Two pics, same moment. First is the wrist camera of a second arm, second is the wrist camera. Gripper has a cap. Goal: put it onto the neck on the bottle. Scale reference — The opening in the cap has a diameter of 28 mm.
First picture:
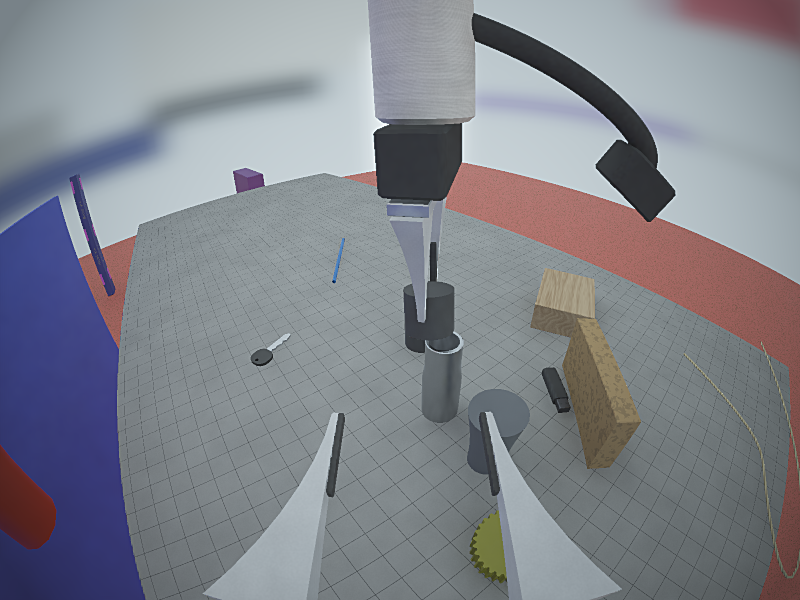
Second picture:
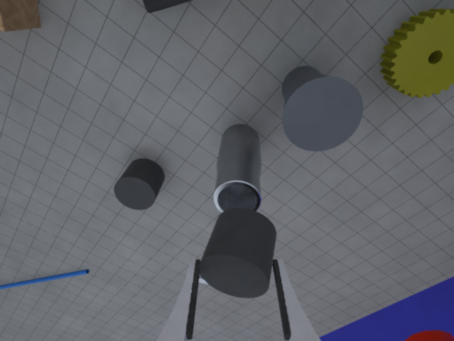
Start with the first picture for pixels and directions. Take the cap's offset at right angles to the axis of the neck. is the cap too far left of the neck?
yes
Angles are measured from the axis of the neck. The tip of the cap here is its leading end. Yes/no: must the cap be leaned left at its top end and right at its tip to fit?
no
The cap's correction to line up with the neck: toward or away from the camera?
Away
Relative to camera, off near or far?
Near
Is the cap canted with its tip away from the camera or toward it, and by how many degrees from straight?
Tip toward the camera, 12°
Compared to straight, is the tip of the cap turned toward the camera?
Yes
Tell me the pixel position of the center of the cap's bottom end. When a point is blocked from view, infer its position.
[429, 329]
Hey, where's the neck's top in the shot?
[444, 340]
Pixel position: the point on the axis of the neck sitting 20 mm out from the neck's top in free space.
[445, 317]
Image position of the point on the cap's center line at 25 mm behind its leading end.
[428, 294]
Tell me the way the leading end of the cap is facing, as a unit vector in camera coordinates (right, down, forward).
[0.05, 0.94, 0.34]
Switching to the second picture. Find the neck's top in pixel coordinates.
[237, 200]
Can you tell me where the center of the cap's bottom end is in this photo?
[245, 229]
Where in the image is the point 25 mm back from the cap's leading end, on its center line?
[234, 270]
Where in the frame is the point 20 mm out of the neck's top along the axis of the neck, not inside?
[235, 226]
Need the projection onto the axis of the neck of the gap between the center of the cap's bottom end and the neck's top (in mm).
12.1 mm
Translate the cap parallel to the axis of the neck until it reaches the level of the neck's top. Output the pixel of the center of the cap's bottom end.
[245, 214]
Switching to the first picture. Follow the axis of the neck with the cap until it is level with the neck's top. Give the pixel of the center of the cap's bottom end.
[429, 343]
